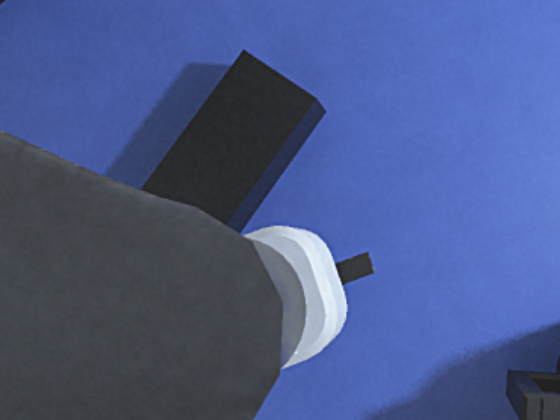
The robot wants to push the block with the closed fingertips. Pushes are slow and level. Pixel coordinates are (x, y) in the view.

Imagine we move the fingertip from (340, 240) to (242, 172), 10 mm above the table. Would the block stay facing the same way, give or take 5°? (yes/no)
no
